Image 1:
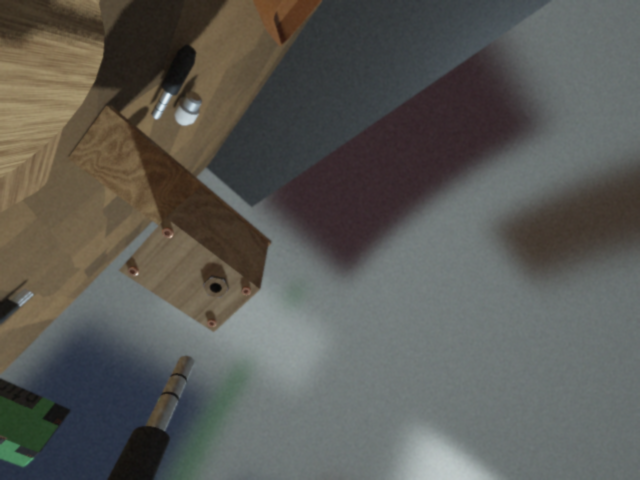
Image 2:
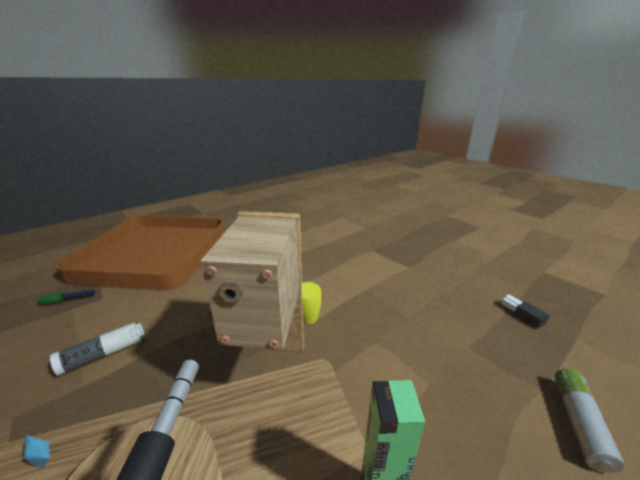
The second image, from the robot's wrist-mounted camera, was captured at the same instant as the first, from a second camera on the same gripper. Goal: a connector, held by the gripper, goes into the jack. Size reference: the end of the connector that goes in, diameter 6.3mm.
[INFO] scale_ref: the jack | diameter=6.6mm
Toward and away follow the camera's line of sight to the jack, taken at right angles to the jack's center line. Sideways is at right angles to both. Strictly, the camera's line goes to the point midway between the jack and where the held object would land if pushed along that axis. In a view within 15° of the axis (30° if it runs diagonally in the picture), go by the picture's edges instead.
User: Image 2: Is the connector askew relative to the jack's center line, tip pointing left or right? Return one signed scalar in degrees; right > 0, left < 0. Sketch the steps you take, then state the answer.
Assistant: Tip at (191, 363)
30 mm back along its center line: (156, 441)
If it were straight, that would be at (147, 440)
The difference has a component of 8.7 px right
At about 3.17 px/mm, that's 8.7 / 3.17 = 2.7 mm
Its rear end leans asin(2.7 / 30) = 5° that way, so its tip points left
Answer: -5

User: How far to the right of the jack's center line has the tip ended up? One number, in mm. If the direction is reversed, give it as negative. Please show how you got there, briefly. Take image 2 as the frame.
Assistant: Tip at (191, 363), jack at (230, 293)
Gap along the axis ≈ 48.3 mm
Pushed straight in, it lands at (233, 291)
Its miss has a component of 1.7 px right
Scale that way ≈ 1.84 px/mm
Offset = 1.7 / 1.84 = 0.9 mm
Answer: 0.9

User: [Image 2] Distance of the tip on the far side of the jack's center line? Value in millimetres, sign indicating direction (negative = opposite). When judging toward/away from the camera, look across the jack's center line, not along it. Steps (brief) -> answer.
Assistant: Image 2: tip at (191, 363), jack at (230, 293)
Image 1: tip at (187, 359), jack at (215, 287)
Let g be the gap along the axis, d the offset away from image 2's camera, and s the offset to the right in image 2
s ≈ 0.9 mm
In image 2 it looks 31.4 mm out along the axis: 0.69 g + 0.72 d = 31.4
In image 1 it looks 30.2 mm out along the axis: 0.58 g - 0.63 d + 0.52 s = 30.2
Solving: g = 48.3 mm, d = -2.7 mm
Answer: -2.7
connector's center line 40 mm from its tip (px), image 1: (134, 473)
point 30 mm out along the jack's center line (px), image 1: (200, 324)
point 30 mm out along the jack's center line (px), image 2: (206, 333)
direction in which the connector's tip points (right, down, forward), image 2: [0.00, -0.47, 0.88]
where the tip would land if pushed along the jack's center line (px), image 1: (215, 292)
